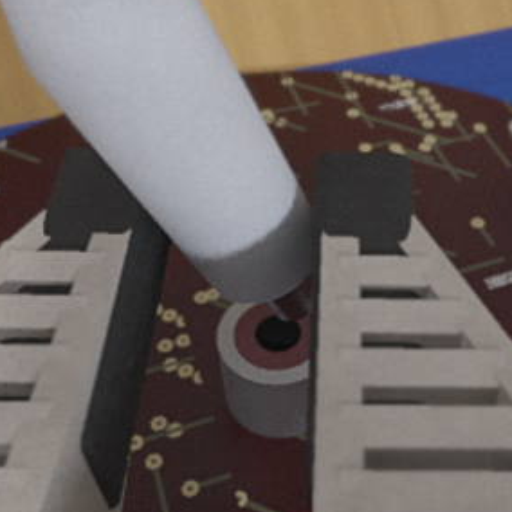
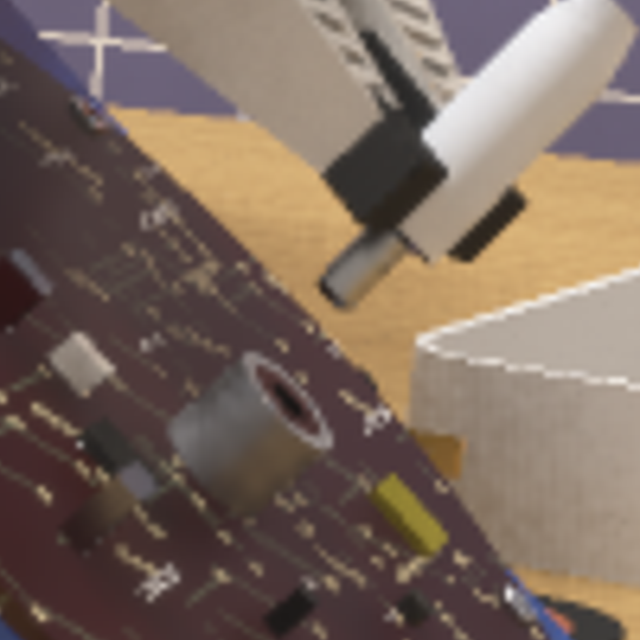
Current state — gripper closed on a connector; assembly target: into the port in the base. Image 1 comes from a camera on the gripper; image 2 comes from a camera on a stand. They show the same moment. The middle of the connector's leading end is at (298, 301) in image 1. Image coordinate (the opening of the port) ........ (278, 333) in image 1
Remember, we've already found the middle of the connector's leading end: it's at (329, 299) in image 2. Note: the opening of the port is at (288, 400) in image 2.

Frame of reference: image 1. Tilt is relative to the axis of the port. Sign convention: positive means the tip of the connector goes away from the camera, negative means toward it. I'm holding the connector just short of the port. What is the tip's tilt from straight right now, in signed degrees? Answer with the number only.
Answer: 10
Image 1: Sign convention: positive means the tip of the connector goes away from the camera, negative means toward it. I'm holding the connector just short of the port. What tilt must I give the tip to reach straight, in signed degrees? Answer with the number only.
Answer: -10
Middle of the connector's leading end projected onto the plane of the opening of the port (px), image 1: (300, 365)
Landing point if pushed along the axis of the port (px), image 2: (255, 367)
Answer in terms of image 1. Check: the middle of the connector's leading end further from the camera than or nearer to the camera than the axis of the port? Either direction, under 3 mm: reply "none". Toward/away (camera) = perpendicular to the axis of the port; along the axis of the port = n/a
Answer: Nearer
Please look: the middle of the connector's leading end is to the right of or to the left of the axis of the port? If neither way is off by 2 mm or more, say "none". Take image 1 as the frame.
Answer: Right
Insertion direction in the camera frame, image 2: [-0.73, 0.68, 0.10]
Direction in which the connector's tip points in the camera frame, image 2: [-0.68, 0.69, -0.24]
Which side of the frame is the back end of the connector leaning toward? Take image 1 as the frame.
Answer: Left
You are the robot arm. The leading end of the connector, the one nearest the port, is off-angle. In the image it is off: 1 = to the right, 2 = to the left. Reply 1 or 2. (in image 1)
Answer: 1
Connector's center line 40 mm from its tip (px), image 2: (569, 53)
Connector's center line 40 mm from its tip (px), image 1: (107, 22)
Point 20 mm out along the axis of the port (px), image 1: (270, 216)
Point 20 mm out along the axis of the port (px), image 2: (412, 286)
